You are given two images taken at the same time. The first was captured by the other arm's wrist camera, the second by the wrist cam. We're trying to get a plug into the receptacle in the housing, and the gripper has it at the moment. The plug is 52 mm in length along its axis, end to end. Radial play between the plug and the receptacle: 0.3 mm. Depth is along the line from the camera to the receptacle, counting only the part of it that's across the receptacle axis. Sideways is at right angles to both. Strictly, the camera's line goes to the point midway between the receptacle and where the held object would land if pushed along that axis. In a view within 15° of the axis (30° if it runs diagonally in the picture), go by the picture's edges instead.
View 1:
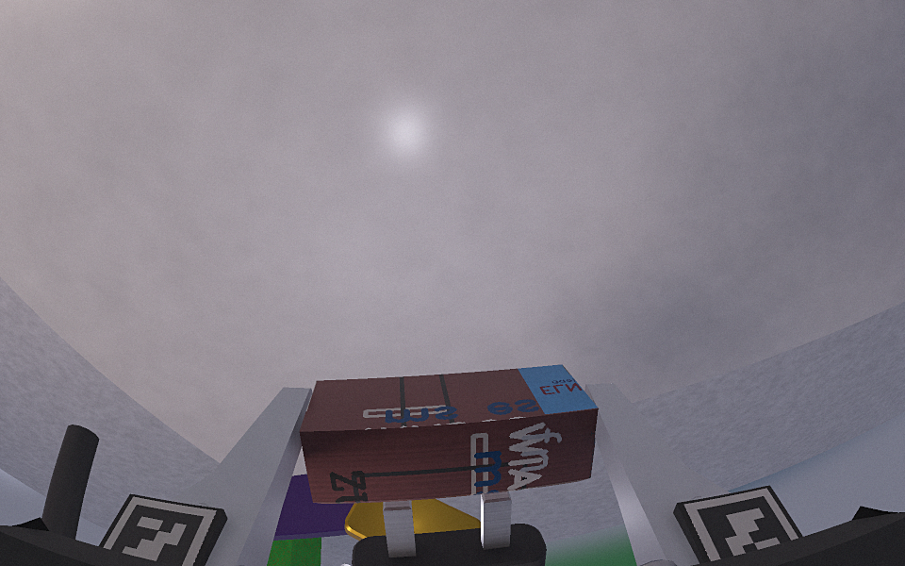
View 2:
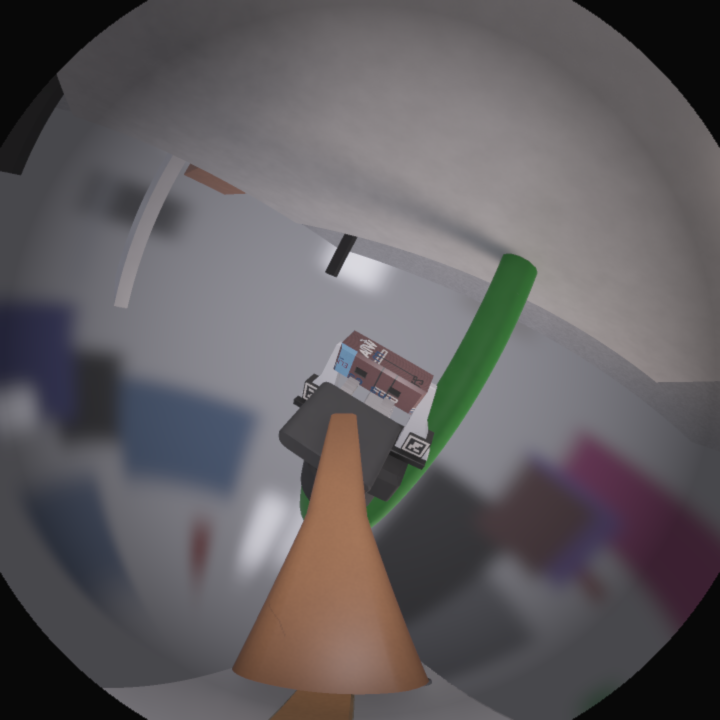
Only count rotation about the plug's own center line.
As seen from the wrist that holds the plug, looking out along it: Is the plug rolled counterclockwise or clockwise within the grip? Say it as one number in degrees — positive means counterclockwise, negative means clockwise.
-18

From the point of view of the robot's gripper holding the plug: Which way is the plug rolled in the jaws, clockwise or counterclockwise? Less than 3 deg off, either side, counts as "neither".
Clockwise

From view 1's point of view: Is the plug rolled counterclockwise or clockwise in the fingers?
Counterclockwise

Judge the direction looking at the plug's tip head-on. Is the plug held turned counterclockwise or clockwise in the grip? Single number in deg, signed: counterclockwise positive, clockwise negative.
18
